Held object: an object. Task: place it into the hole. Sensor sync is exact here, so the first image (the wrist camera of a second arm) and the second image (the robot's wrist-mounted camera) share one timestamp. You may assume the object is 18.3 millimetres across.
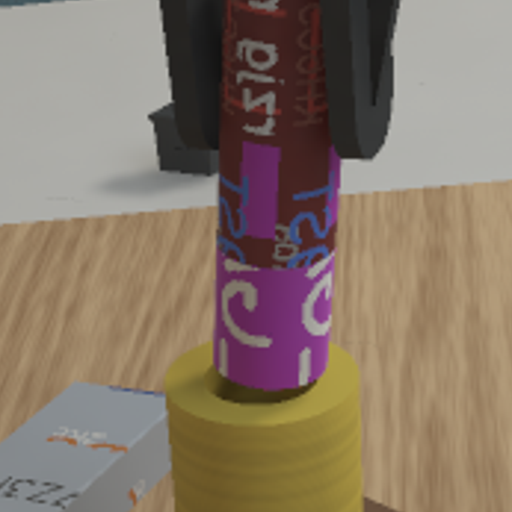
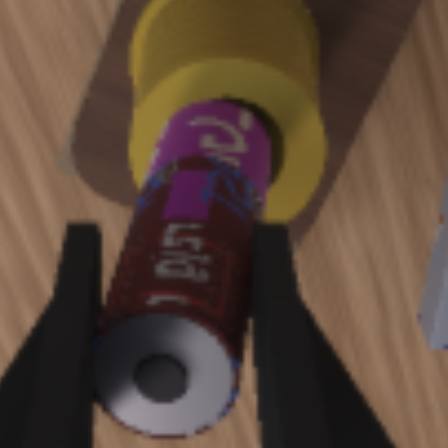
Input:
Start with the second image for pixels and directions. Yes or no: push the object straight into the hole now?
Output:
No. Tilt the object's tail end 5.3 deg to the right, pivoting on its tip. Move the object 0.0021 m to the right and 0.0012 m away from the viewer. Then slide it straight in.
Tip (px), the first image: [270, 361]
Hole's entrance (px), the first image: [261, 376]
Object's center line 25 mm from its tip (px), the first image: [276, 222]
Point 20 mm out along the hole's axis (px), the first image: [255, 266]
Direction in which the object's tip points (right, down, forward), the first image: [0.02, 0.85, 0.52]
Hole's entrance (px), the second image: [227, 152]
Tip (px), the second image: [213, 154]
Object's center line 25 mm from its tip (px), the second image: [197, 224]
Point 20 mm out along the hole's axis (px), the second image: [228, 206]
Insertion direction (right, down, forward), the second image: [0.02, -0.46, 0.89]
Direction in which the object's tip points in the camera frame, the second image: [0.12, -0.45, 0.88]
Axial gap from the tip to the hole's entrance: 0.0037 m
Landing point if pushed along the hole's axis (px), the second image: [213, 145]
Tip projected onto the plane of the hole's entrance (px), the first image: [271, 381]
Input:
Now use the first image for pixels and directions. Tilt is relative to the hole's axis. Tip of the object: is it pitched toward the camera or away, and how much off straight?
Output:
Away, 2.1°
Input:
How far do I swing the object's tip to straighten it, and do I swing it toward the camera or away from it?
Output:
2.1°, toward the camera
